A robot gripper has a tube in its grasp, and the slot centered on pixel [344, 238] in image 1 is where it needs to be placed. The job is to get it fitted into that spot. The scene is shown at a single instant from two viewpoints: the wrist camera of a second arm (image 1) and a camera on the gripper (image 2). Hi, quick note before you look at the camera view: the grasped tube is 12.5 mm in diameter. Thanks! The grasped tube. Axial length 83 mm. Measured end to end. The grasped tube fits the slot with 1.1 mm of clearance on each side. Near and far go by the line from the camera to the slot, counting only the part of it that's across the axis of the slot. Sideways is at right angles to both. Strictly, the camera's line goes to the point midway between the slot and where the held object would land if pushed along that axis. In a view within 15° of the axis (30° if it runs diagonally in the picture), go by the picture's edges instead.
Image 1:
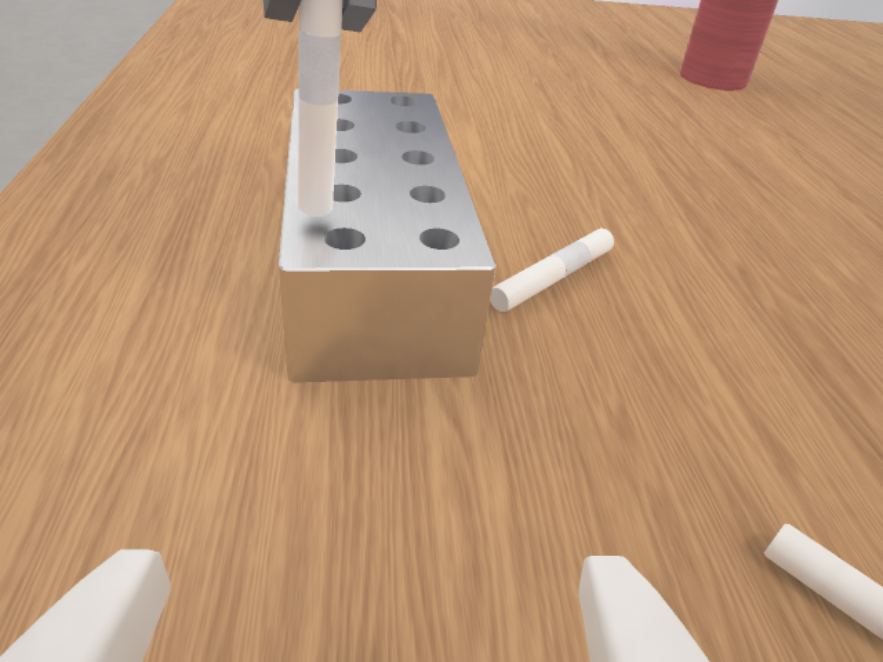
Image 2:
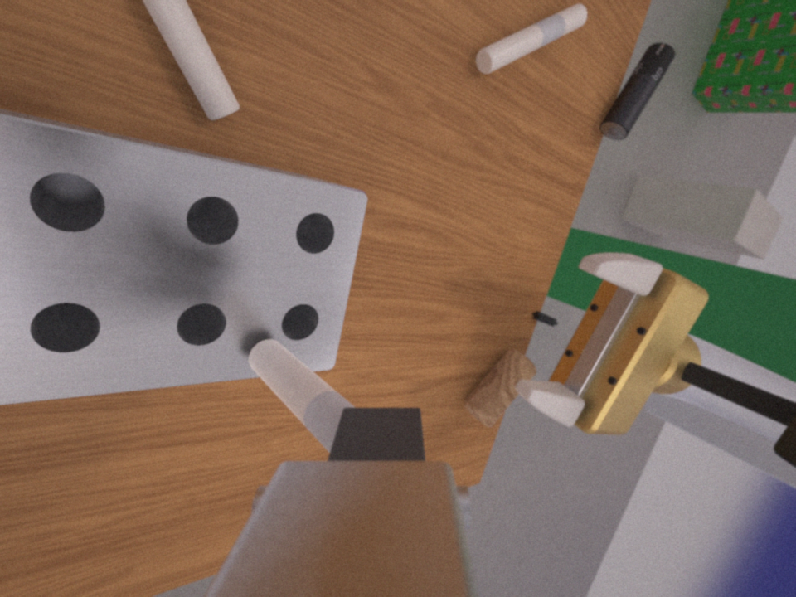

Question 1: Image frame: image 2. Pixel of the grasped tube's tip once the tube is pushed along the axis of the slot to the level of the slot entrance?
[261, 349]

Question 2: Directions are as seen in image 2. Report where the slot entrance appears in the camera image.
[300, 322]

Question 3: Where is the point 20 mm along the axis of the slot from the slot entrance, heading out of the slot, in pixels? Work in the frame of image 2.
[324, 344]

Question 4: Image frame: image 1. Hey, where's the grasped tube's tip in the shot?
[315, 208]

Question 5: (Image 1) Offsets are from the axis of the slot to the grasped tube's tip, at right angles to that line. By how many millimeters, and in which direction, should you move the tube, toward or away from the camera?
14 mm toward the camera

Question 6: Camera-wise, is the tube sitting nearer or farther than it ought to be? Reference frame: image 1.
farther

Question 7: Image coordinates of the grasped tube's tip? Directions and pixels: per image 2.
[265, 355]

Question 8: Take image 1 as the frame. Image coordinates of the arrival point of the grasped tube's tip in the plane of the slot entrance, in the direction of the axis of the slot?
[315, 219]

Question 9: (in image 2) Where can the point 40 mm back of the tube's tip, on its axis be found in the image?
[321, 408]

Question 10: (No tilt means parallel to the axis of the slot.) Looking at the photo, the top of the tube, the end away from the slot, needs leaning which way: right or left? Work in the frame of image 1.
left

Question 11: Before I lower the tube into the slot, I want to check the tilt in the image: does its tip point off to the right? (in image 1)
No

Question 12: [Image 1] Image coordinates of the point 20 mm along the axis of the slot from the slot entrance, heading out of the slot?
[344, 187]

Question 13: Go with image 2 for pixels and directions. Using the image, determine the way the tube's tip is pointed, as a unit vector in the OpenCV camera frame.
[-0.64, -0.28, 0.72]

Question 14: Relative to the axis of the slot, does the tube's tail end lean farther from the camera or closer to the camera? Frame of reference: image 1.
closer

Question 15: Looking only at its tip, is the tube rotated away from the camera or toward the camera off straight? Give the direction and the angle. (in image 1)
Away from the camera, 3°

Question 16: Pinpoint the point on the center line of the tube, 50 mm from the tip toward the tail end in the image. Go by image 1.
[319, 70]

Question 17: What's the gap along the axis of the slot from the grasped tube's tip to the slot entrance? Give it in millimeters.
4 mm
